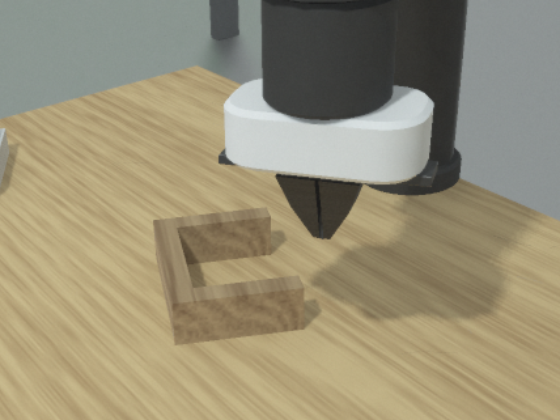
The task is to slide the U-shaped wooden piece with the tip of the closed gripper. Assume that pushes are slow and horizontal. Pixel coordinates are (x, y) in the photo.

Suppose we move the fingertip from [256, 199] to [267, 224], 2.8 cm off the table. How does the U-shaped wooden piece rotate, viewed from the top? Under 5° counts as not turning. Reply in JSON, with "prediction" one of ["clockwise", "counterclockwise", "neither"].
{"prediction": "clockwise"}
